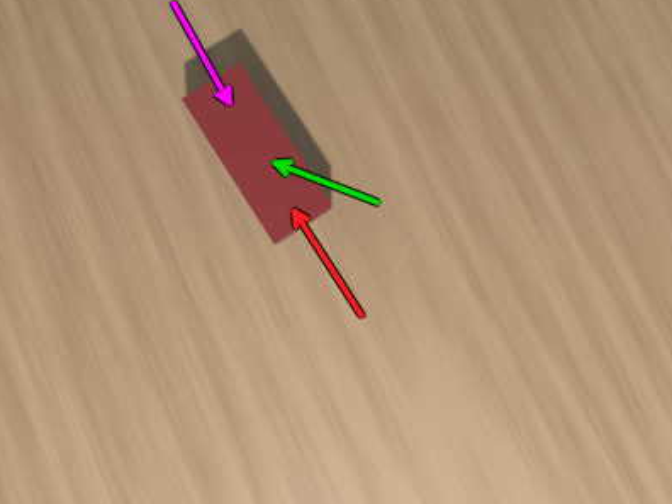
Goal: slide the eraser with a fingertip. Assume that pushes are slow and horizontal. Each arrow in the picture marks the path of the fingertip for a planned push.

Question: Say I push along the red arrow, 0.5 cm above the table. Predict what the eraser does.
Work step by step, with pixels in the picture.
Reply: The push goes from (361, 315) to (294, 211).
In the picture, it goes mostly up.
The center of mass is at (257, 154).
The push's line passes through the center of mass.
Pushing up, through the center of mass, slides it with almost no turn.
Answer: It slides along with almost no turn.
